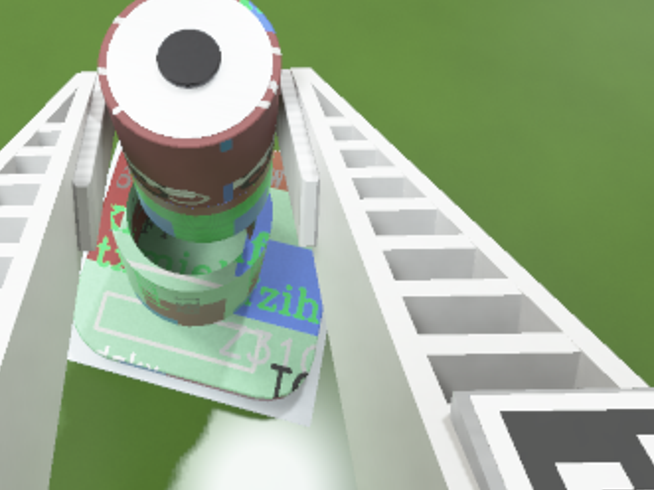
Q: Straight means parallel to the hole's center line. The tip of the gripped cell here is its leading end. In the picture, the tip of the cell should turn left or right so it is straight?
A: left
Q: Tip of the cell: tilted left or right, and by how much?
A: Right by 2°
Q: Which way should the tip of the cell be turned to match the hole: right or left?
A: Left
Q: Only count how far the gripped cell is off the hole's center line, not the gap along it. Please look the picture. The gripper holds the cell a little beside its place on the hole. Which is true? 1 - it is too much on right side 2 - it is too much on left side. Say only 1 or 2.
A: 1
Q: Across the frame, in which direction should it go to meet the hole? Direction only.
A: left
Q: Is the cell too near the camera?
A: No
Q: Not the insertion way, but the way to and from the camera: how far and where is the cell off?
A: 2.6 mm too far from the camera
